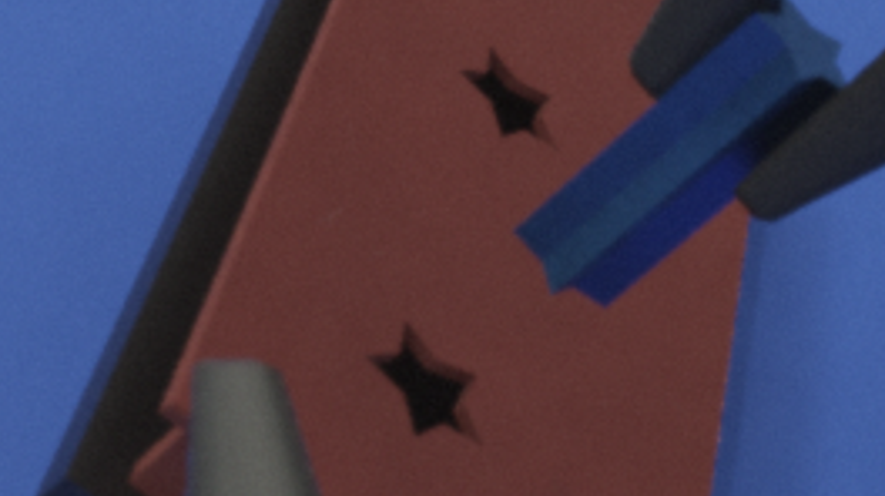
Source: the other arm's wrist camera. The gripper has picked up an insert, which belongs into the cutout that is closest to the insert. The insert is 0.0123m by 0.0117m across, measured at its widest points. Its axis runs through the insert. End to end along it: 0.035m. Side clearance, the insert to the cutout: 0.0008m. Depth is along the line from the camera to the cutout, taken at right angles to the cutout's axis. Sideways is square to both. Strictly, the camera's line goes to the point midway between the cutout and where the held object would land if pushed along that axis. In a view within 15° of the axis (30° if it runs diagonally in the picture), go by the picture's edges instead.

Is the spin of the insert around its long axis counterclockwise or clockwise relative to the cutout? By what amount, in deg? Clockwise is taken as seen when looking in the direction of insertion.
clockwise, 2°
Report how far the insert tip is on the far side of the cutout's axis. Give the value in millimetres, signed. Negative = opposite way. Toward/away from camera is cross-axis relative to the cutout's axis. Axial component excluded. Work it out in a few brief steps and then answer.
Tip at (562, 258), cutout at (429, 386)
Gap along the axis ≈ 15.3 mm
Pushed straight in, it lands at (463, 344)
Its miss has a component of 53.6 px away from the camera
Scale that way ≈ 5.45 px/mm
Offset = 53.6 / 5.45 = 9.8 mm
So: 9.8
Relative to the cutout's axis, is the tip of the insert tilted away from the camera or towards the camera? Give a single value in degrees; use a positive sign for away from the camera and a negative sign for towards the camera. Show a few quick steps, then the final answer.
Tip at (562, 258)
30 mm back along its center line: (773, 75)
If it were straight, that would be at (775, 74)
The difference has a component of 2.4 px towards the camera
At about 4.45 px/mm, that's 2.4 / 4.45 = 0.5 mm
Its rear end leans asin(0.5 / 30) = 1° that way, so its tip points away from the camera
So: 1
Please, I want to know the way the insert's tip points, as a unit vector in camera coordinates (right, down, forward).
[-0.59, 0.56, 0.58]
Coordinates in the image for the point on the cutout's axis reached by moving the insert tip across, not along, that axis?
(530, 300)
